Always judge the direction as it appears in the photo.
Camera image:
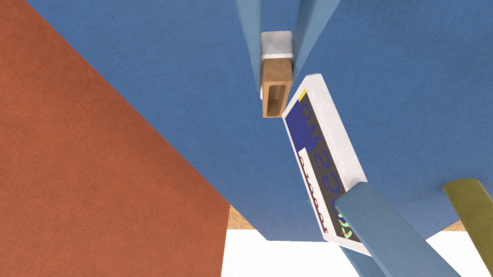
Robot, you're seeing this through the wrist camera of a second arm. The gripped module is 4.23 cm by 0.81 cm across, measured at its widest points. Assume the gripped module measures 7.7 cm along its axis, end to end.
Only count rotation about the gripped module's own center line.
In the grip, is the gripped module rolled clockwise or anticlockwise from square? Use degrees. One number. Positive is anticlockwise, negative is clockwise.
-10
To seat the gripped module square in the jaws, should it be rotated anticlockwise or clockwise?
anticlockwise
